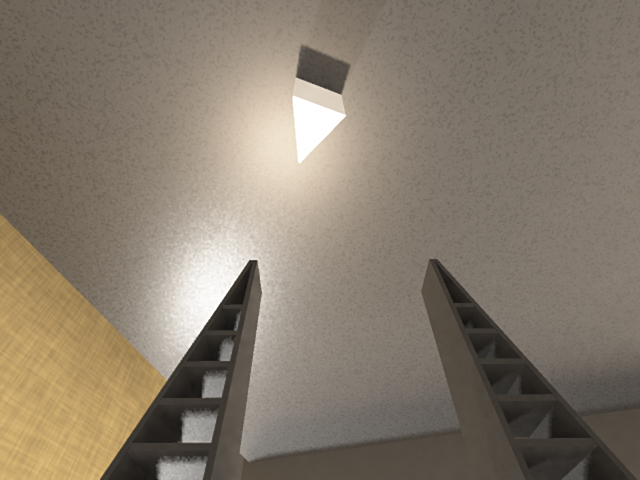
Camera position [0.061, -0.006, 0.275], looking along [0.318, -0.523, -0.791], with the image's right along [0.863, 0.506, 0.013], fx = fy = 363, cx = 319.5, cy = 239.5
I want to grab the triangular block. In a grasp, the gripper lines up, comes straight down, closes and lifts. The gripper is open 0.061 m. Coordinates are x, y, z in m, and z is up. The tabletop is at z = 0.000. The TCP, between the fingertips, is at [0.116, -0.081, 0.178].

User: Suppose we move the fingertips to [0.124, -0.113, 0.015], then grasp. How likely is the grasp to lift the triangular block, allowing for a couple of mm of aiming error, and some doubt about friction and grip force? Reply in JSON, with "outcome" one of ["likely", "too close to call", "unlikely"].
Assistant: {"outcome": "unlikely"}
